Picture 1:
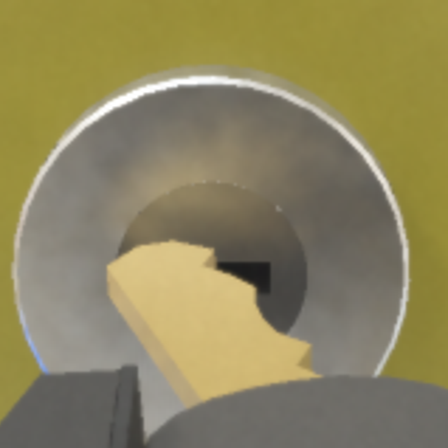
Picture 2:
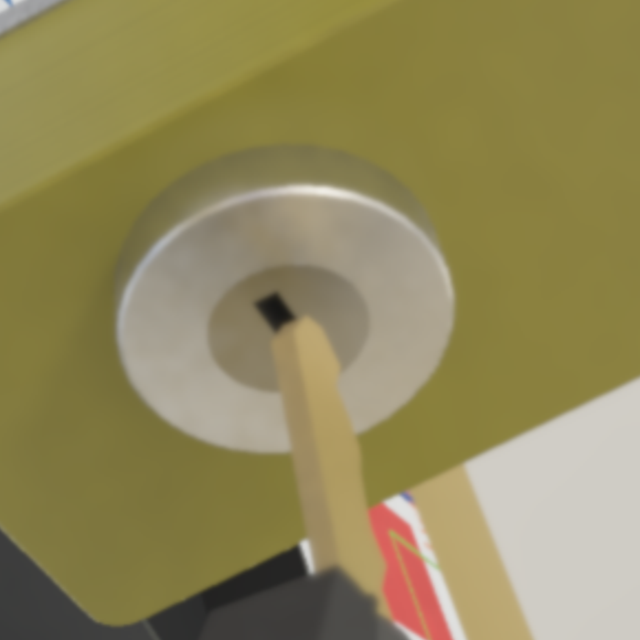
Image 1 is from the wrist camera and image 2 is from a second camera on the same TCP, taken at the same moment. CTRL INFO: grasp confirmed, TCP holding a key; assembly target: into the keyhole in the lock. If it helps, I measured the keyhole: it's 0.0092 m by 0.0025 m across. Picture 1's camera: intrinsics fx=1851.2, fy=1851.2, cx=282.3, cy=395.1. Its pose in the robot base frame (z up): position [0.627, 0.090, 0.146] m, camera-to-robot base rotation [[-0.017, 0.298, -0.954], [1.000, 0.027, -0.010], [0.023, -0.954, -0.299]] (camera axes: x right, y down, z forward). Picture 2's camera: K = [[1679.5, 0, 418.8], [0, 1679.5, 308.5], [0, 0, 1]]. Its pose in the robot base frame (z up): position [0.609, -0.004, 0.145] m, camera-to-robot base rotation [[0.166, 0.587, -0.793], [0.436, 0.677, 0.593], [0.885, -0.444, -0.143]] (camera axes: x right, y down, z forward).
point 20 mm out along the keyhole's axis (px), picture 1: [204, 348]
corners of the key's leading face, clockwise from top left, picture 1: [137, 246], [172, 241], [174, 269], [140, 275]
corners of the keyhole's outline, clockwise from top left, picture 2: [252, 302], [276, 290], [324, 356], [300, 368]
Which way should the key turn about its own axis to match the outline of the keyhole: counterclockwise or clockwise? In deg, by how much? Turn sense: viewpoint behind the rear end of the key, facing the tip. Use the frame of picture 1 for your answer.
5° clockwise
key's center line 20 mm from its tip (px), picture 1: [237, 360]
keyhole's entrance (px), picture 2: [289, 330]
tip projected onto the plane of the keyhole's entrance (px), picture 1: [160, 241]
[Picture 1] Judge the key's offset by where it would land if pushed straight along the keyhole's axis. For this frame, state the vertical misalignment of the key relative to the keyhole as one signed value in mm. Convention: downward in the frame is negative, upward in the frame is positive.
+2.9 mm
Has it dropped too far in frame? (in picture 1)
No
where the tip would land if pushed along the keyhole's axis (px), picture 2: [294, 287]
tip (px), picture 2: [302, 326]
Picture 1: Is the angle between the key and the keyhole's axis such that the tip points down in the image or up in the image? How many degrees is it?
7° up
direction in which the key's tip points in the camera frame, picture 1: [-0.32, -0.40, 0.86]
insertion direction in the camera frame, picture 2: [-0.18, -0.61, 0.77]
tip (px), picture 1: [156, 258]
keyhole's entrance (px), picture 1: [211, 277]
